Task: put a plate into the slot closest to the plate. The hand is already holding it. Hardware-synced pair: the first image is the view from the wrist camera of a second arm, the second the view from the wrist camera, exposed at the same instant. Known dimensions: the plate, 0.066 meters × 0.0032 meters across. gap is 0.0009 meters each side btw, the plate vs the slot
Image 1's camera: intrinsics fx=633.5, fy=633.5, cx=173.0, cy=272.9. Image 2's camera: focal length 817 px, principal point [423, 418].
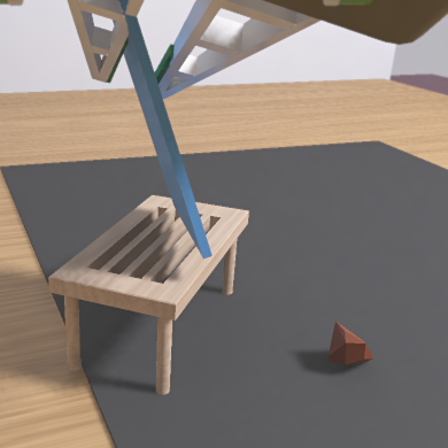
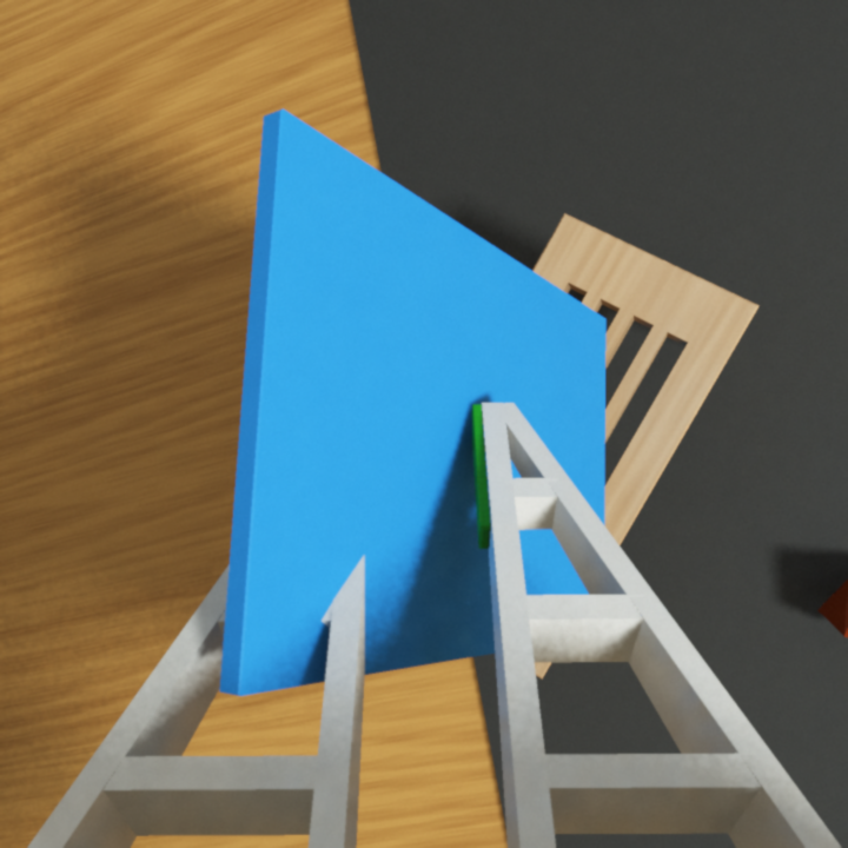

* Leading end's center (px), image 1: [190, 228]
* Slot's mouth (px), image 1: [189, 245]
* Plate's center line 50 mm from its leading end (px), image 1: [149, 100]
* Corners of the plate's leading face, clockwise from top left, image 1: [173, 206], [180, 203], [212, 256], [203, 259]
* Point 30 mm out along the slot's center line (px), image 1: [193, 170]
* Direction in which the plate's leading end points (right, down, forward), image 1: [0.30, 0.87, 0.39]
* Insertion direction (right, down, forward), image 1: [-0.04, 0.89, 0.45]
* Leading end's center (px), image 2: [598, 472]
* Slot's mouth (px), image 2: [599, 473]
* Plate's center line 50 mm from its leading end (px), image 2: [475, 442]
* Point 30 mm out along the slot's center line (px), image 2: [589, 472]
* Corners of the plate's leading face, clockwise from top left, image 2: [592, 320], [606, 319], [604, 634], [589, 633]
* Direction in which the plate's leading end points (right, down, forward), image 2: [0.56, 0.15, 0.81]
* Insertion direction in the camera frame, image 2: [0.27, 0.07, 0.96]
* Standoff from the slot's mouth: 7.1 mm
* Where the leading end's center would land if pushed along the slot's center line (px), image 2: [599, 472]
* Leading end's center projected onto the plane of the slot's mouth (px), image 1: [189, 245]
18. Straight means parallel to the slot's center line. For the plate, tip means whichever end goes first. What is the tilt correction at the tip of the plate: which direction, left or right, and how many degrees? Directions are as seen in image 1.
Left, 20°
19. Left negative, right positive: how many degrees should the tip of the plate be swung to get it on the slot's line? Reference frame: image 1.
-20°
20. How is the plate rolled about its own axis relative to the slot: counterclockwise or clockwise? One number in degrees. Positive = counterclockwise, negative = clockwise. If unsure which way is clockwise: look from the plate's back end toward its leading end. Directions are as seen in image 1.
30
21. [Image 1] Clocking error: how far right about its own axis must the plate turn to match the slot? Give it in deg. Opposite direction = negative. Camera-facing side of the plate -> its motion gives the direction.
-30
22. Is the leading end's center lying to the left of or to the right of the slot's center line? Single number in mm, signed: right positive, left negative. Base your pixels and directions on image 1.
0.1
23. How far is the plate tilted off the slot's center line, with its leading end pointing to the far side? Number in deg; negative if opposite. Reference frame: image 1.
-1
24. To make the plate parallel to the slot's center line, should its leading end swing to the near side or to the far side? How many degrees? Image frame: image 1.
Far side, 1 degree
